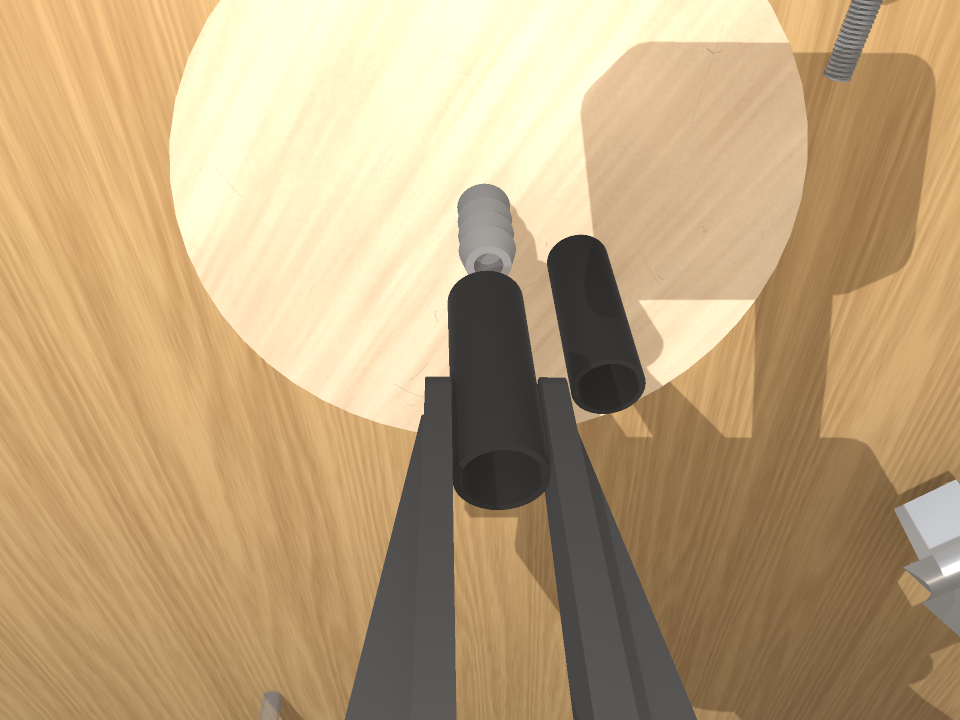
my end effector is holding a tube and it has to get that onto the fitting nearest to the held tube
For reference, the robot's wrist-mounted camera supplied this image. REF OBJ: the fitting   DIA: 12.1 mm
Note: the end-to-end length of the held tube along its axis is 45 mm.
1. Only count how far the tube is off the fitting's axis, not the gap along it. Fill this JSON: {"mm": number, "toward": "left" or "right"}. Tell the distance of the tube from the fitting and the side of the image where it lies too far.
{"mm": 1.2, "toward": "left"}

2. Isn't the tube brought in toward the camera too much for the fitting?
No

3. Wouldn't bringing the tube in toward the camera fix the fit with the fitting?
Yes

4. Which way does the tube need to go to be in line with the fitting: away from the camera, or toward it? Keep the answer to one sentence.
It needs to go toward the camera.
